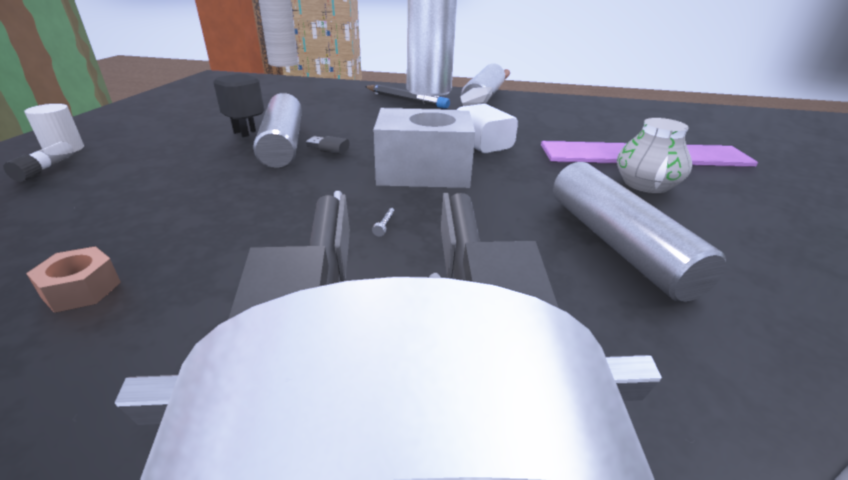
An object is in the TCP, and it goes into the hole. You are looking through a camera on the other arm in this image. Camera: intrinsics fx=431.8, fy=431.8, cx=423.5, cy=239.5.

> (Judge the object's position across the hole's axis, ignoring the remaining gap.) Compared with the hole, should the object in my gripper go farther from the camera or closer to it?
It should go farther from the camera.
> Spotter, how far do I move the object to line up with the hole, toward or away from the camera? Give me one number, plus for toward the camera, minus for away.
-8.5 mm
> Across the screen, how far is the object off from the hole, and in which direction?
2.8 mm to the left
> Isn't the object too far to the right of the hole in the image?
No
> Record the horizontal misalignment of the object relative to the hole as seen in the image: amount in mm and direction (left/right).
2.8 mm left
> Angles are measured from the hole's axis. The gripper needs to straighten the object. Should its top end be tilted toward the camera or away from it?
toward
